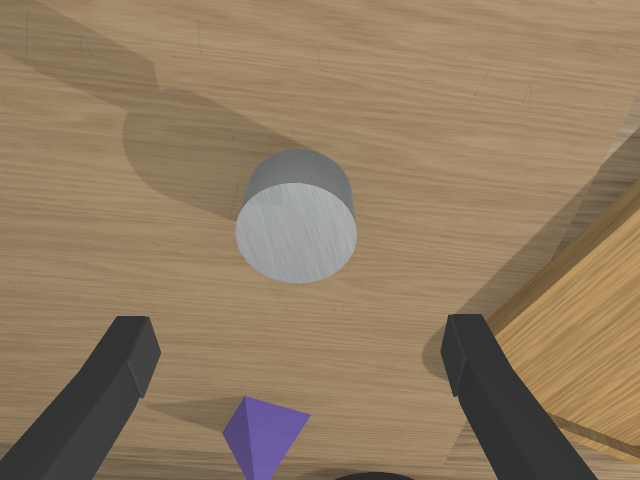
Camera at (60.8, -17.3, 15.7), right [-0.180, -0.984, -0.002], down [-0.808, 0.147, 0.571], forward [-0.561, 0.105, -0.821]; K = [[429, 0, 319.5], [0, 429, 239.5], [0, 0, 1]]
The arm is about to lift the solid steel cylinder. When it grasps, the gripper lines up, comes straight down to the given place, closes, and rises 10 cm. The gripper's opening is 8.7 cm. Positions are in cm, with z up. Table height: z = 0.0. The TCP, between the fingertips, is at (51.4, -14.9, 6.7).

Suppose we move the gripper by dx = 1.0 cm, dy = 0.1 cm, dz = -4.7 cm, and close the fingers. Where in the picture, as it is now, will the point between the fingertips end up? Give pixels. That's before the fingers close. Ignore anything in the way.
(297, 222)

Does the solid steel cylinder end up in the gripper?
Yes.
